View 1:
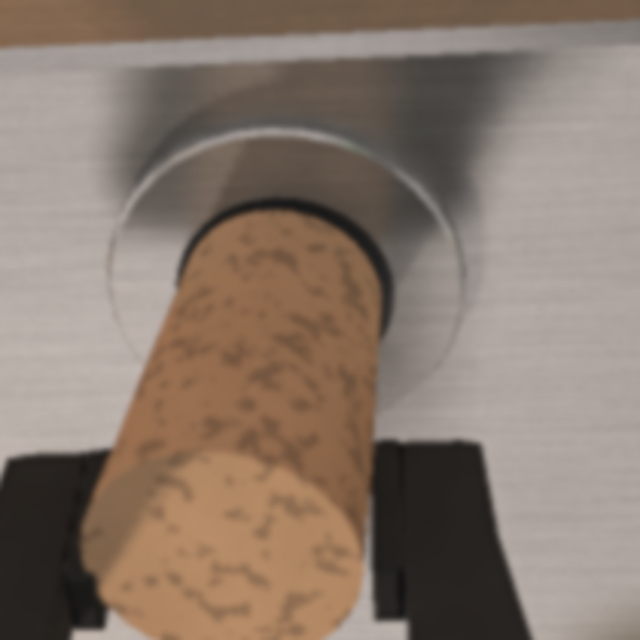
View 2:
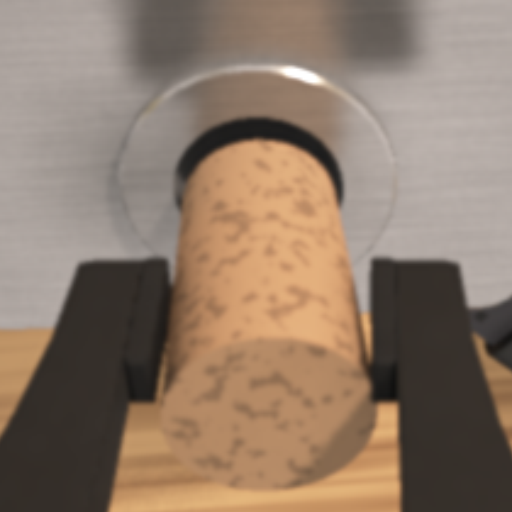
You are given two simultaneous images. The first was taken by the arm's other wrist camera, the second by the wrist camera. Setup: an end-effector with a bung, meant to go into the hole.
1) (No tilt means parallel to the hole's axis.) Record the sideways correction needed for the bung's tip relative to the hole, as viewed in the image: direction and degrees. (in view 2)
Right, 2.5°
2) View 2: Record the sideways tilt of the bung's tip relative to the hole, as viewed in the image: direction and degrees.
Left, 2.5°
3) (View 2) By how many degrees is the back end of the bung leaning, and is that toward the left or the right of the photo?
2.5°, toward the right.
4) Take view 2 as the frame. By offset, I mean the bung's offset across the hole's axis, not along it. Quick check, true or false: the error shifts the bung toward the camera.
False
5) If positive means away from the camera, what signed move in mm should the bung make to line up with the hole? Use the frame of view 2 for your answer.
-0.8 mm
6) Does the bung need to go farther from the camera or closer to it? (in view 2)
Closer to the camera, by 0.8 mm.
